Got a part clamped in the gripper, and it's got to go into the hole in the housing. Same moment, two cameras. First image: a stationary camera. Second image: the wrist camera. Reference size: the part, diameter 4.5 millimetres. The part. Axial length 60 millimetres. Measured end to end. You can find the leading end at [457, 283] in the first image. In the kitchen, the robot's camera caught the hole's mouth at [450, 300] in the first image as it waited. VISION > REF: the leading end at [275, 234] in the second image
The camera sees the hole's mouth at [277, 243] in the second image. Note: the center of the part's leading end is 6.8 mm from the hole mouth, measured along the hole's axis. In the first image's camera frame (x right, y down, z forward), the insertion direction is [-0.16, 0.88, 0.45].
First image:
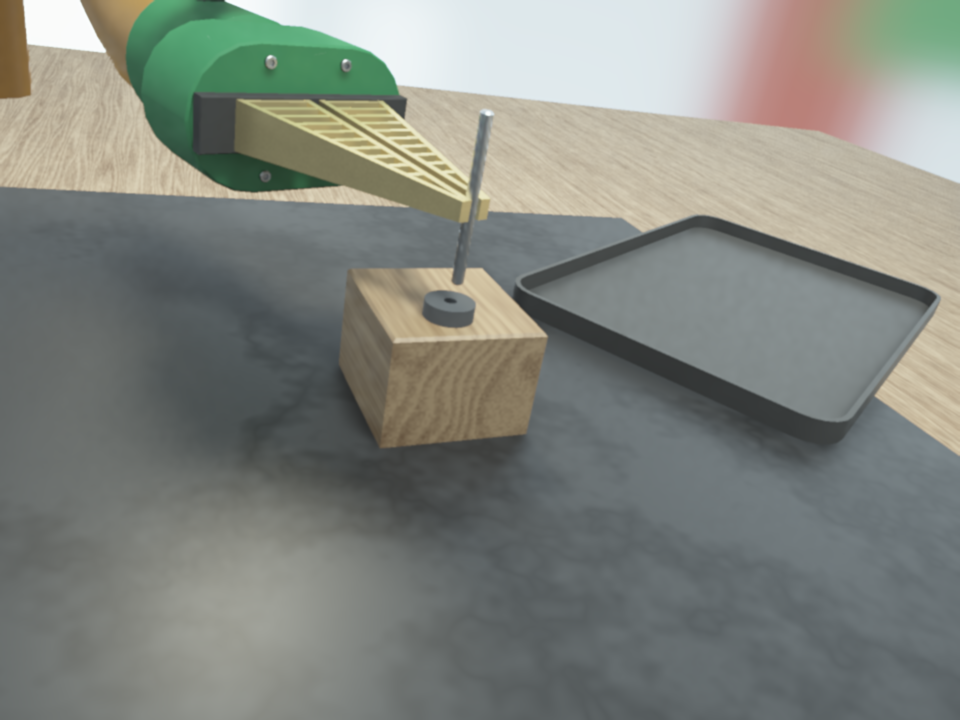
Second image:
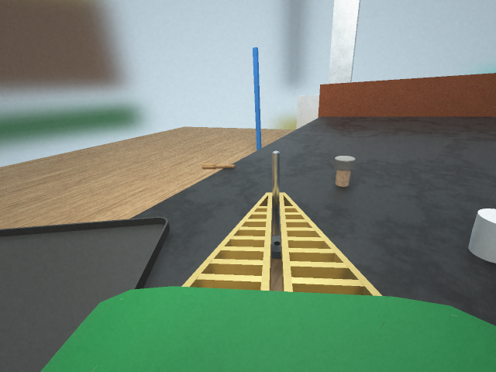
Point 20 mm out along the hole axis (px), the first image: [458, 247]
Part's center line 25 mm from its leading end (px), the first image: [468, 215]
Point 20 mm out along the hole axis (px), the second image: [277, 219]
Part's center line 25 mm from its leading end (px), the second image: [275, 202]
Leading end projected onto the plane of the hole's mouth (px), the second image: [275, 242]
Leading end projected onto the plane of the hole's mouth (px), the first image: [454, 301]
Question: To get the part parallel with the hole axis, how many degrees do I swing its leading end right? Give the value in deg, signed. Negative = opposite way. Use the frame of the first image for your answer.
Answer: 1
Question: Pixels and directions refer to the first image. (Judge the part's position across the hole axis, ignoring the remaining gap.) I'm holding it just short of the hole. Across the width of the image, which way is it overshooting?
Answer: To the right.
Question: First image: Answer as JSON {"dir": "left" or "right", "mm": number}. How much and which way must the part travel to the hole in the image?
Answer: {"dir": "left", "mm": 1}
